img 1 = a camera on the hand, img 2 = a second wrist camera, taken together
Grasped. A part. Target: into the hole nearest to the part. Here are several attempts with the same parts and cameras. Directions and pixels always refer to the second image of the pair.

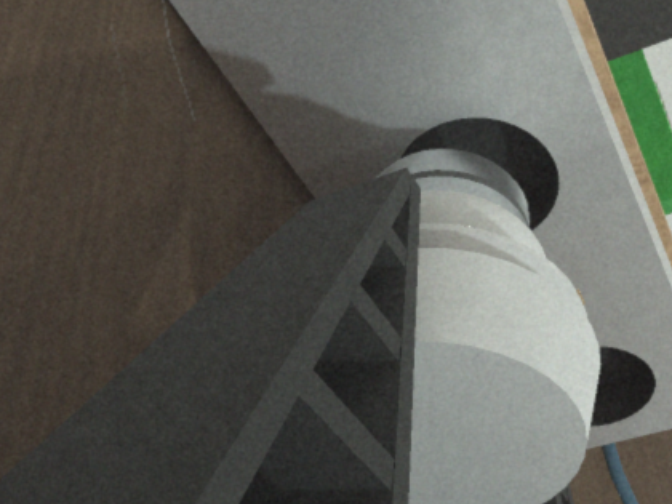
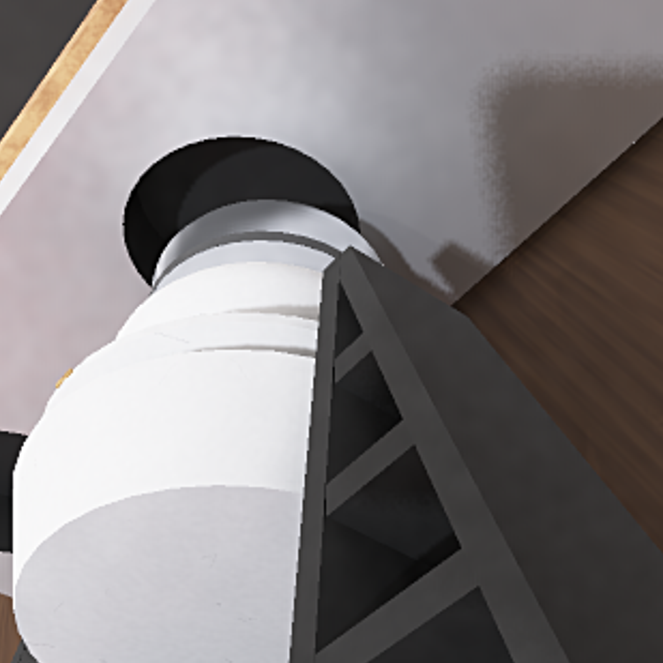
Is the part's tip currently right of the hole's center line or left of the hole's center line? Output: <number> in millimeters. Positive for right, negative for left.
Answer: 4
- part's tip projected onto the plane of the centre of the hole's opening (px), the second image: (274, 261)

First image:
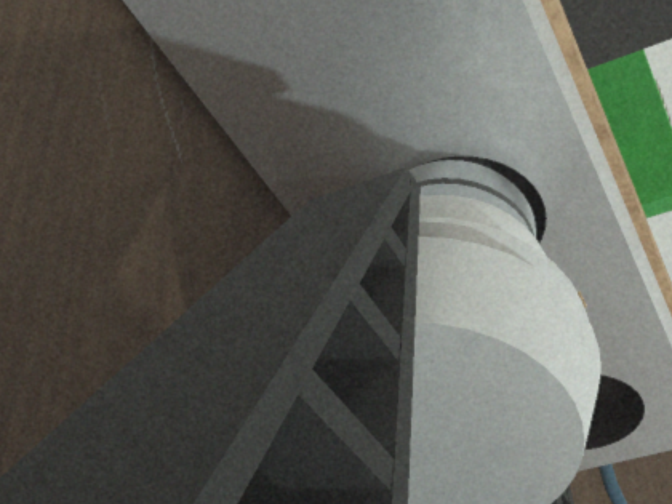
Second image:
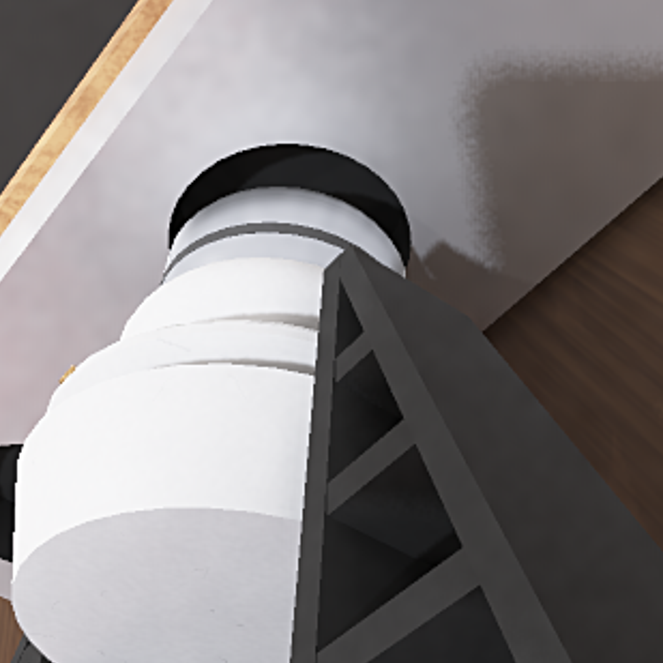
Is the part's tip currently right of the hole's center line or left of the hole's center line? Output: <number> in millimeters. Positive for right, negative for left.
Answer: 0
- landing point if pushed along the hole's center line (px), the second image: (288, 259)

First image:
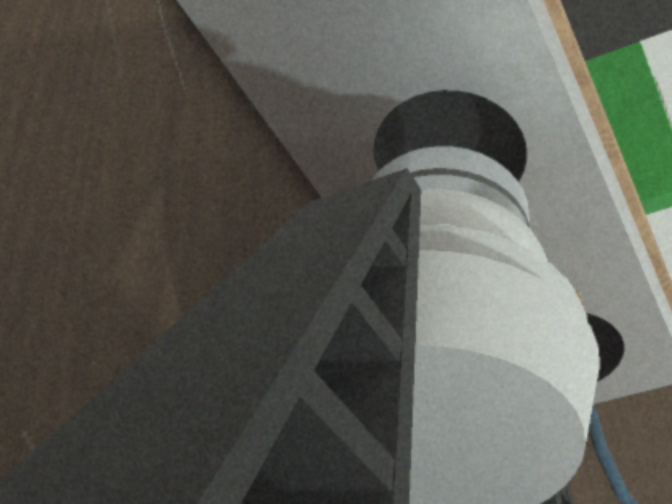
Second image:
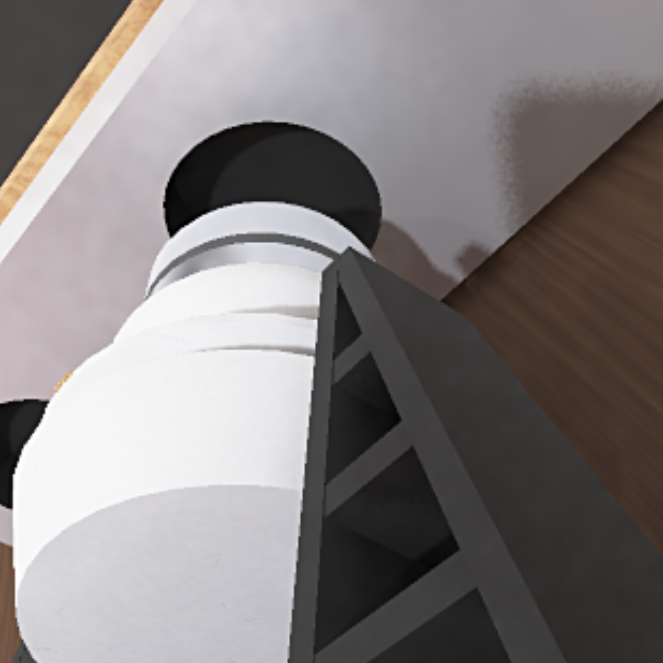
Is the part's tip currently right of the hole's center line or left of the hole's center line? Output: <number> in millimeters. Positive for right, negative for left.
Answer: 0
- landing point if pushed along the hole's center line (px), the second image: (272, 215)

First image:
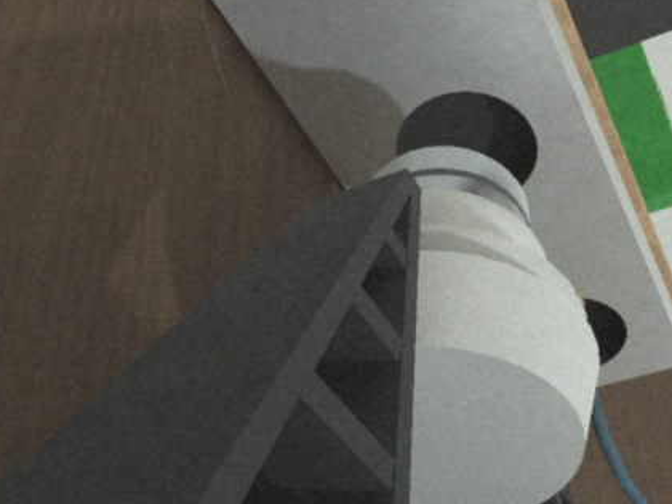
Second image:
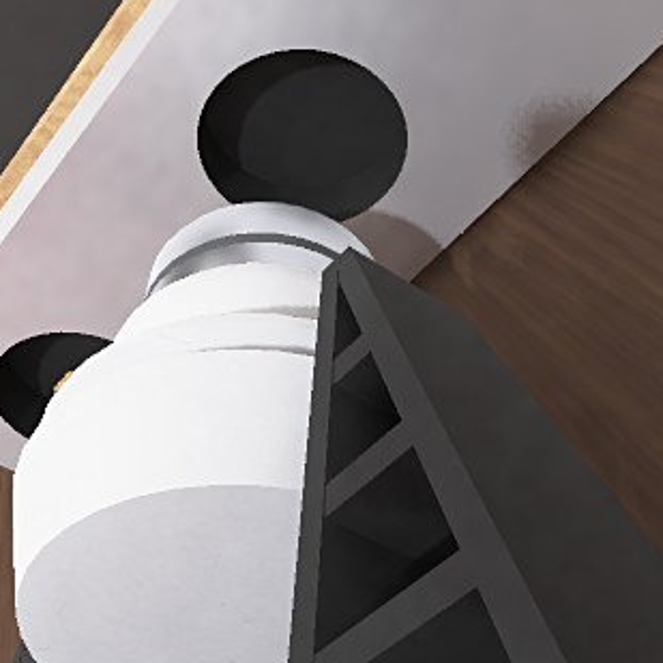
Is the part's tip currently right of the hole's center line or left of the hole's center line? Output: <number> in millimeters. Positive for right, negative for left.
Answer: -3
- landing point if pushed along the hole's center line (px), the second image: (275, 175)

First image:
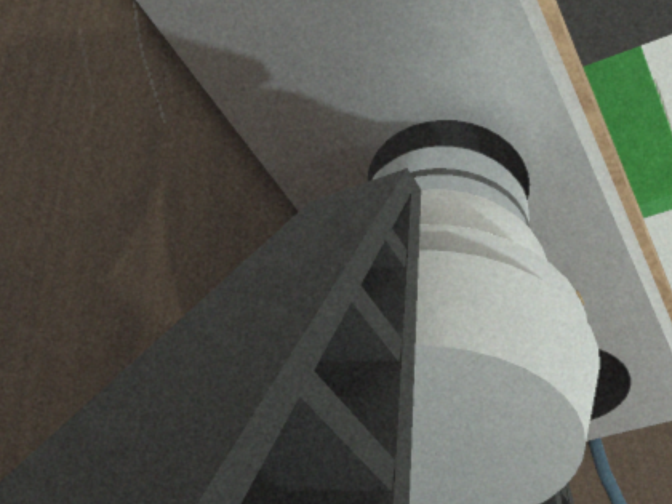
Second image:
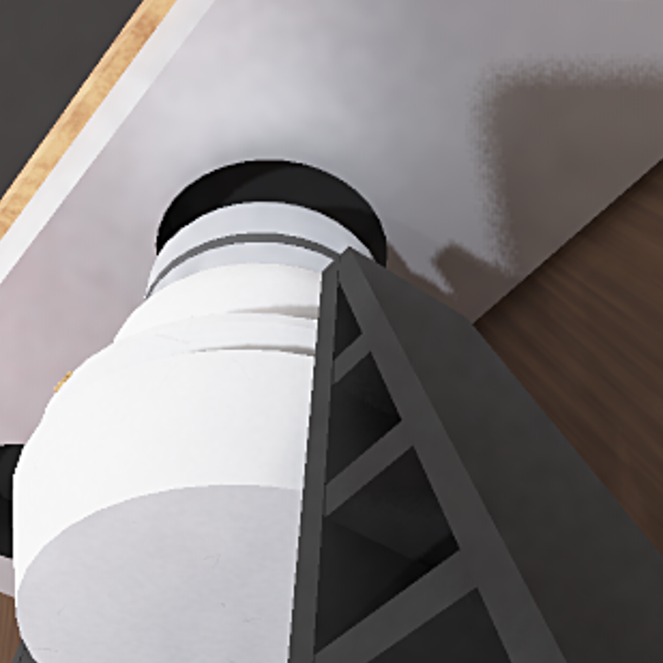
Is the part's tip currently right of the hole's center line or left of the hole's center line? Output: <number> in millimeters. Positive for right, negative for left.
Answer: 0
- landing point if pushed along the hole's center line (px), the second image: (269, 257)

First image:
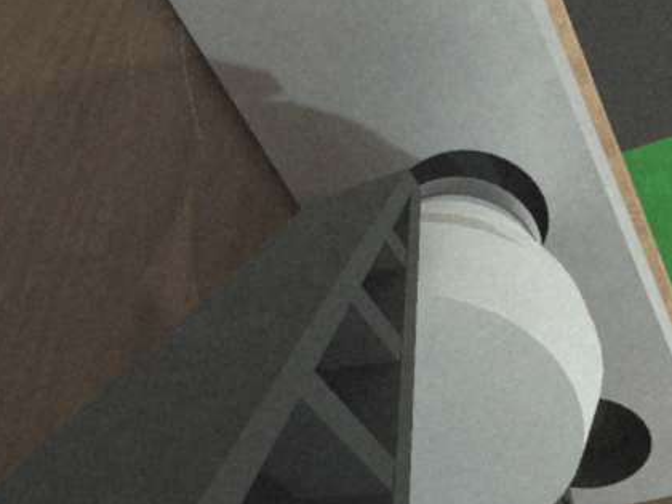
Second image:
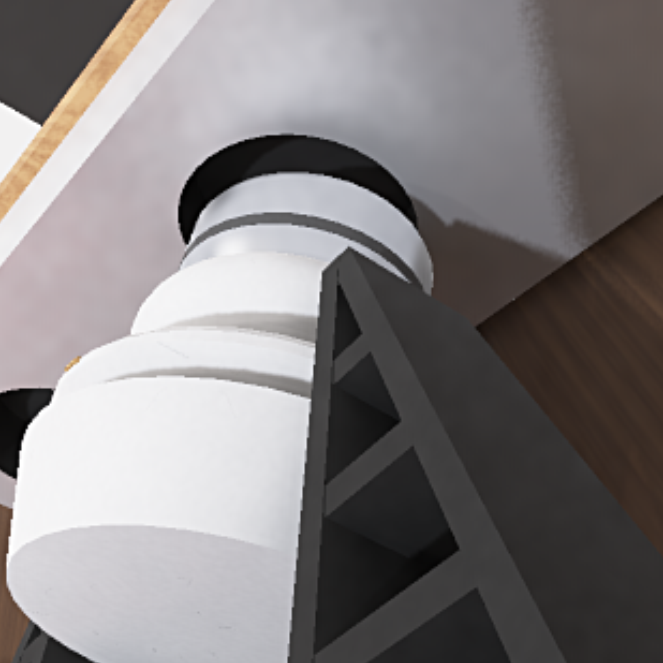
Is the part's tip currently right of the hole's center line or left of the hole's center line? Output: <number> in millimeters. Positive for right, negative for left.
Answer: 2
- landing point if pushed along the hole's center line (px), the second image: (317, 227)
